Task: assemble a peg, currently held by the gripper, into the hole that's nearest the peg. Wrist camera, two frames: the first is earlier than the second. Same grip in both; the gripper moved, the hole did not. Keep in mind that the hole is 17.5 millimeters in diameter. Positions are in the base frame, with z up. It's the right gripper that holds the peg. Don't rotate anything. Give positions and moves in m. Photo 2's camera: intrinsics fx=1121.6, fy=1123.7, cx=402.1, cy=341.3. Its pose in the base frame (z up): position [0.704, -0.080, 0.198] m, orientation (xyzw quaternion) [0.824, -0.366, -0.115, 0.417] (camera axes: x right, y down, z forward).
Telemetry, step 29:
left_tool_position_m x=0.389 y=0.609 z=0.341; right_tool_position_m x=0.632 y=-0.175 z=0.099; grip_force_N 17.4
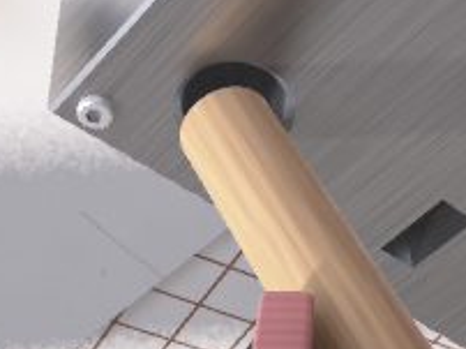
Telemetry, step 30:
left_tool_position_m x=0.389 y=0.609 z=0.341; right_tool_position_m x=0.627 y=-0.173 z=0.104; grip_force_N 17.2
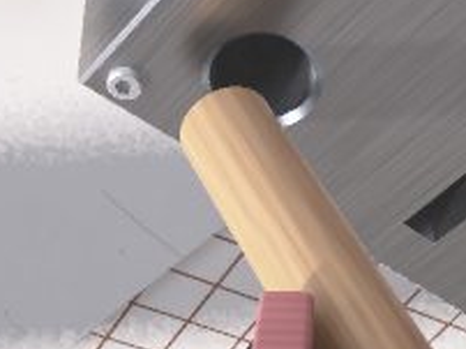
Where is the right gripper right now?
x=0.627 y=-0.173 z=0.104

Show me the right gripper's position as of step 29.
x=0.632 y=-0.175 z=0.099

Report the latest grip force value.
17.2 N
